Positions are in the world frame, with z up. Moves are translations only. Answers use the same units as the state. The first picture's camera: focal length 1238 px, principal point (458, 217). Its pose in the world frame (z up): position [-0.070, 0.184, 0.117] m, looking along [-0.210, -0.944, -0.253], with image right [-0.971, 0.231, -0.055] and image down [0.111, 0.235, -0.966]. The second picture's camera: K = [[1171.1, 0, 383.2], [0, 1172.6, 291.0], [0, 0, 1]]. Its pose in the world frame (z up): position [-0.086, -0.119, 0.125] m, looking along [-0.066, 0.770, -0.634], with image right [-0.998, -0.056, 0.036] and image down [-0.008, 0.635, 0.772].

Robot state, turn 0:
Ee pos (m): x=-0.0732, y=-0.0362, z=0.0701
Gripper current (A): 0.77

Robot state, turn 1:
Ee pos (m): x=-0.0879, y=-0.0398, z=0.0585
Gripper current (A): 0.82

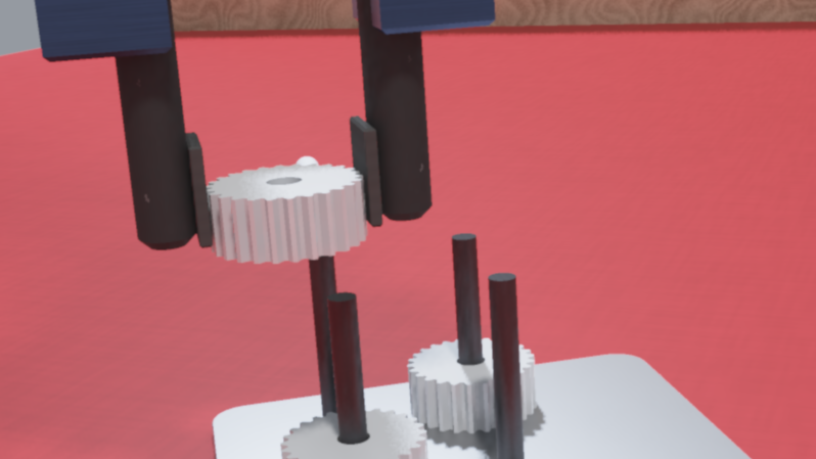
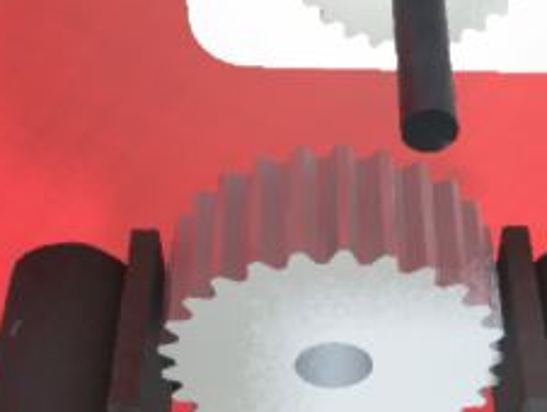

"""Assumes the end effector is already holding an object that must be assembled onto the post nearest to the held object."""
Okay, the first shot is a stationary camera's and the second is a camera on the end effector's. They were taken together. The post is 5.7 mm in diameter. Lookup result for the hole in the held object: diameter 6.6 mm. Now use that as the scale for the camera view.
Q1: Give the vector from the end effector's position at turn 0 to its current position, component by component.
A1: x=-0.0147, y=-0.0036, z=-0.0116
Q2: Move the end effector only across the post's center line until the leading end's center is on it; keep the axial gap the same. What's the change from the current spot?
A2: x=-0.0093, y=-0.0038, z=0.0000
